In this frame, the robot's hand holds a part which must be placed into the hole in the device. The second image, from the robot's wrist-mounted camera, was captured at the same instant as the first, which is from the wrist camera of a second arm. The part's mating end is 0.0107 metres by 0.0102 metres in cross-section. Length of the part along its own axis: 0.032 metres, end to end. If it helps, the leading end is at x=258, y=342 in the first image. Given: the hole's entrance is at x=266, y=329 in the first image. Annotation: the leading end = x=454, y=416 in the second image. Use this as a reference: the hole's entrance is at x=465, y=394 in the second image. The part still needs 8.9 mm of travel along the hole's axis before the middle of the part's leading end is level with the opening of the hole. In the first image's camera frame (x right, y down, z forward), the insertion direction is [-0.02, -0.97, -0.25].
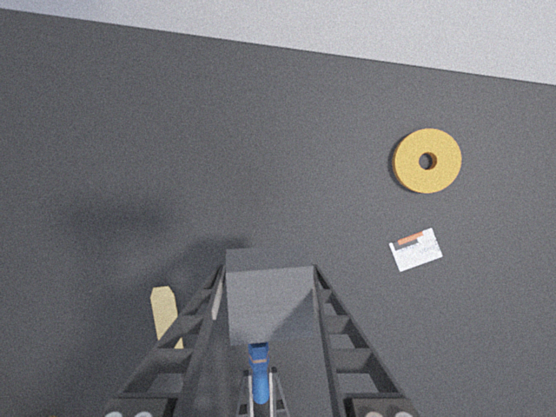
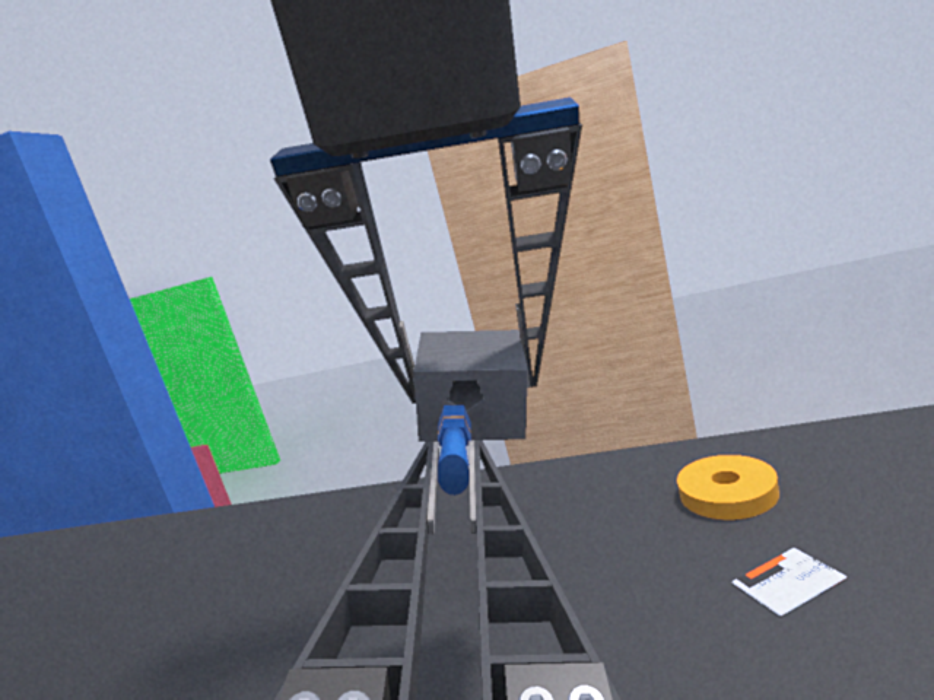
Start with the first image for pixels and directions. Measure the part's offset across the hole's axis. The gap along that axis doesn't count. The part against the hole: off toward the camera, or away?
away

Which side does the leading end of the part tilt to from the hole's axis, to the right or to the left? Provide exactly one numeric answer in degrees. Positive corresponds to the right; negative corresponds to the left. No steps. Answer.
0

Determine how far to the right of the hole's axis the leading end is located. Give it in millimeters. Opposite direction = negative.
-4

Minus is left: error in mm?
-4 mm
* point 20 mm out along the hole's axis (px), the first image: x=267, y=364
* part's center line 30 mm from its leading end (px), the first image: x=260, y=389
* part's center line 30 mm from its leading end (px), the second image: x=453, y=470
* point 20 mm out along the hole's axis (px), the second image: x=465, y=424
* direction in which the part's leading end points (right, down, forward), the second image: [-0.01, -0.42, 0.91]
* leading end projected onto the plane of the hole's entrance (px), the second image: x=454, y=403
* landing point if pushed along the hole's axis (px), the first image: x=257, y=326
